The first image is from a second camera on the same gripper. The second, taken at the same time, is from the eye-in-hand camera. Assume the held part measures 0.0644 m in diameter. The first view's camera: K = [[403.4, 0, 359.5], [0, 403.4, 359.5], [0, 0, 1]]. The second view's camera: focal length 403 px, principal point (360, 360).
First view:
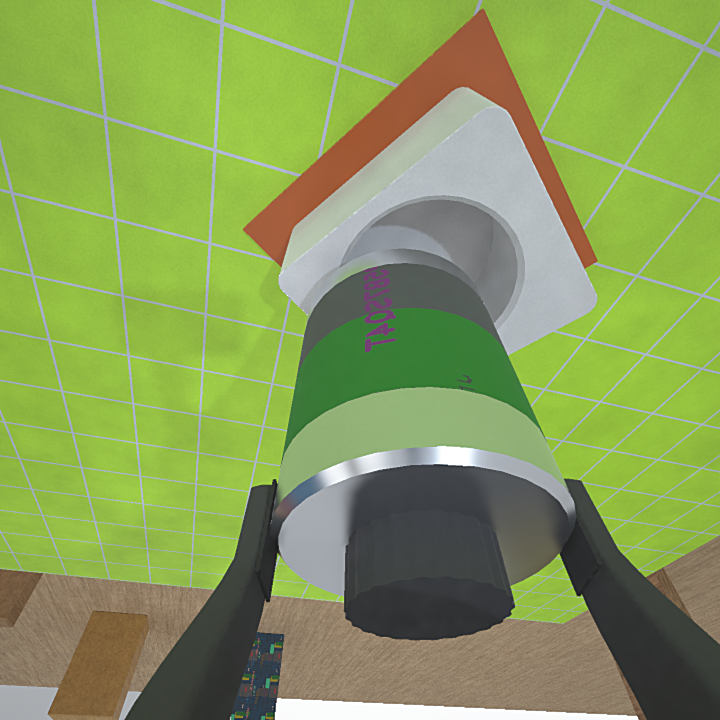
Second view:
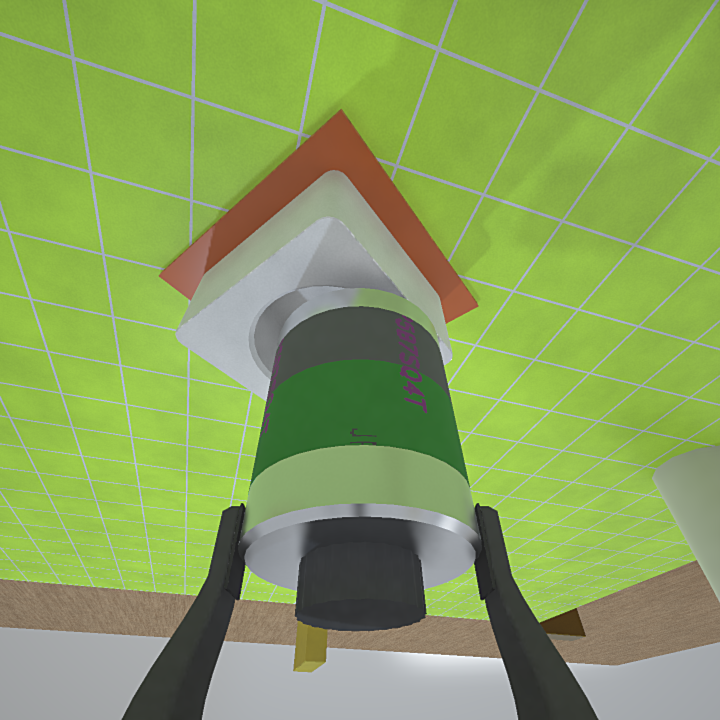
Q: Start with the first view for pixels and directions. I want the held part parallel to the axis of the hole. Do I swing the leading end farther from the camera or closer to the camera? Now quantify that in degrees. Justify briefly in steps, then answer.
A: Leading end at (394, 328)
50 mm back along its center line: (407, 433)
If it were straight, that would be at (408, 434)
The difference has a component of 1.4 px closer to the camera
At about 2.36 px/mm, that's 1.4 / 2.36 = 0.6 mm
Its tail end leans asin(0.6 / 50) = 1° that way, so its leading end points farther from the camera
So: closer, 1°
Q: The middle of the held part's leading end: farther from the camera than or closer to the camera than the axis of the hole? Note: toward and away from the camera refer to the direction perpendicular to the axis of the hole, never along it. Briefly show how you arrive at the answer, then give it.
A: The first view: leading end at (394, 328), hole at (429, 290)
The second view: leading end at (358, 350), hole at (328, 350)
Let g be the gap along the axis, d the offset away from the first view's camera, and s the offset to the right in the first view
s ≈ -15.3 mm
In the first view it looks 9.6 mm out along the axis: 0.53 g + 0.85 d + 0.08 s = 9.6
In the second view it looks -1.1 mm out along the axis: 0.69 g - 0.68 d + 0.24 s = -1.1
Solving: g = 10.1 mm, d = 6.4 mm
So: farther
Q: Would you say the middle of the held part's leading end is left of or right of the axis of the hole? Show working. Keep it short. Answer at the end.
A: Leading end at (394, 328), hole at (429, 290)
Gap along the axis ≈ 10.2 mm
Pushed straight in, it lands at (392, 313)
Its miss has a component of 40.5 px left
Scale that way ≈ 2.65 px/mm
Offset = 40.5 / 2.65 = 15.3 mm
So: left
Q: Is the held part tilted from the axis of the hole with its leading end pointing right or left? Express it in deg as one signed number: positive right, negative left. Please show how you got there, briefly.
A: Leading end at (394, 328)
50 mm back along its center line: (407, 433)
If it were straight, that would be at (408, 434)
The difference has a component of 1.3 px left
At about 3.64 px/mm, that's 1.3 / 3.64 = 0.4 mm
Its tail end leans asin(0.4 / 50) = 0° that way
So: 0
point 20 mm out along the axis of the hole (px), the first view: (437, 321)
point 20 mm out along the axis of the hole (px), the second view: (325, 384)
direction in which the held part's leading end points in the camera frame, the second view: [-0.01, -0.71, 0.70]
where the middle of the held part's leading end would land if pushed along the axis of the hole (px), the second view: (358, 333)
